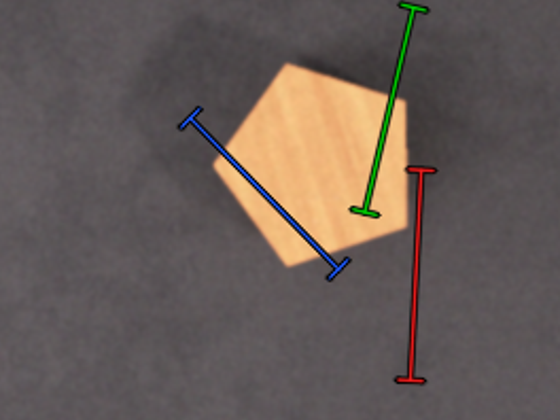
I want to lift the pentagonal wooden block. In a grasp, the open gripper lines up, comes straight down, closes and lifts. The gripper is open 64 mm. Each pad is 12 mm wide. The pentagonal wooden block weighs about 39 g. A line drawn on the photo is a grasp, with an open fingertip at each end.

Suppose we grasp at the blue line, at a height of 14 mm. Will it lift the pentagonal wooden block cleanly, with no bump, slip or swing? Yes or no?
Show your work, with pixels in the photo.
Open fingertips: (190, 118) and (338, 269)
Way in: clear.
The fingers overlap it by 15 mm from their tips.
Width at the pads: 42 mm
Once gripped, the pads press on it about 20° from head-on.
Weight: about 39 g
Center of mass: (319, 160), 20 mm horizontally from the middle of where it's gripped
The pads can hold that.
Answer: Yes
